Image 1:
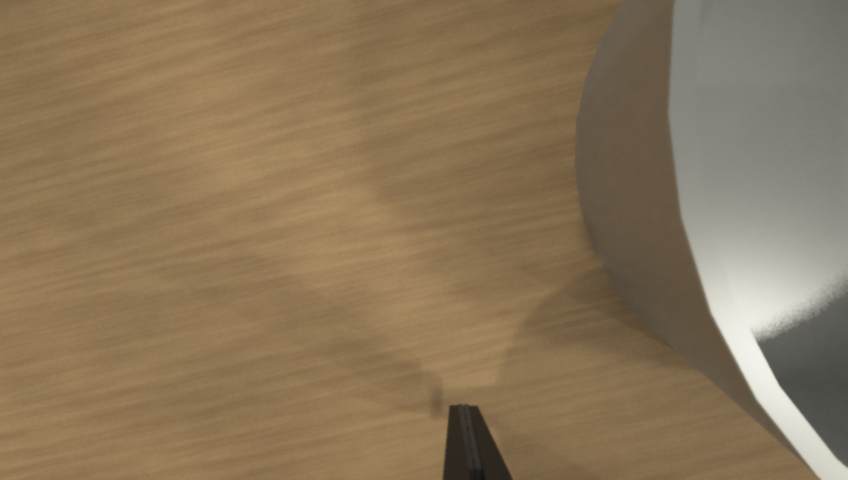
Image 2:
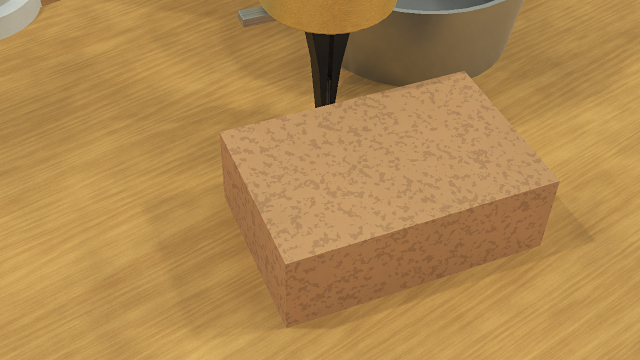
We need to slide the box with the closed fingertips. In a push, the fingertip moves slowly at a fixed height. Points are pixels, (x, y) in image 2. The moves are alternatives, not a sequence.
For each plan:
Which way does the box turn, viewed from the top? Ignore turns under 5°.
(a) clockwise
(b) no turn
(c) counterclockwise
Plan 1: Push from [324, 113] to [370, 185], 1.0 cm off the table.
b
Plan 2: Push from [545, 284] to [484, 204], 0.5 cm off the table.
c
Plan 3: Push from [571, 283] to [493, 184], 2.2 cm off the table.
c
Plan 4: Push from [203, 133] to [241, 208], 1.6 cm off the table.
c
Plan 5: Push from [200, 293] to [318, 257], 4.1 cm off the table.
c
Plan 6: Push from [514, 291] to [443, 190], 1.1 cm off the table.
c
